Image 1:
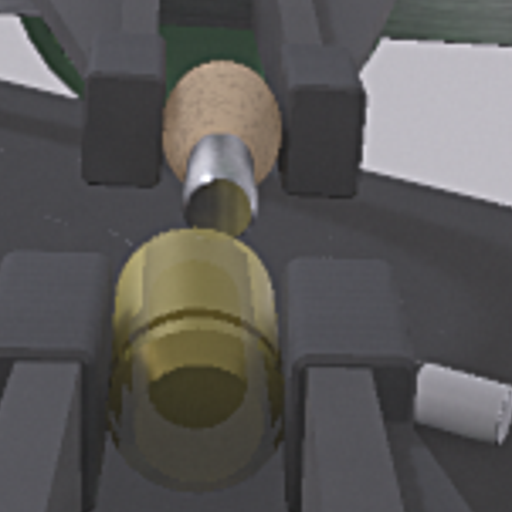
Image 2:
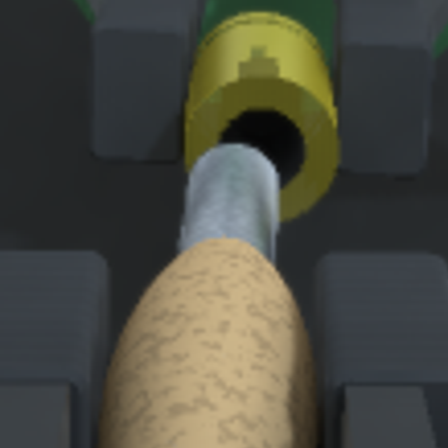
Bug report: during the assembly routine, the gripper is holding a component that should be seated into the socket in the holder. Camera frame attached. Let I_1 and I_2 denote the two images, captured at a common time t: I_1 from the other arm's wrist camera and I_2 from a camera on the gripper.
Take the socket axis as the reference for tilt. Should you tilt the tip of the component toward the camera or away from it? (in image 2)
away
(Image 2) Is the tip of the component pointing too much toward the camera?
Yes
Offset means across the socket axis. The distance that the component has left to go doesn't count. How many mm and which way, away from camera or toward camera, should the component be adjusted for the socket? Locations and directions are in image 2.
3 mm away from the camera.
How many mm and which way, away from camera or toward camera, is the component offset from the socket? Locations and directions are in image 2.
3 mm toward the camera.
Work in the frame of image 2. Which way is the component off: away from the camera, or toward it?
toward
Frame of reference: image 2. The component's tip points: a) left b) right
b
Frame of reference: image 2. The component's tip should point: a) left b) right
a
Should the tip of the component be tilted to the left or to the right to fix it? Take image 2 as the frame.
The tip should be tilted to the left.
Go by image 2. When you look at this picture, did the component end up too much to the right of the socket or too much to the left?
left
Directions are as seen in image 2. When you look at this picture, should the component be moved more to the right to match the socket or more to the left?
right
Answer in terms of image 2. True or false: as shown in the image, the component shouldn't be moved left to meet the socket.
True
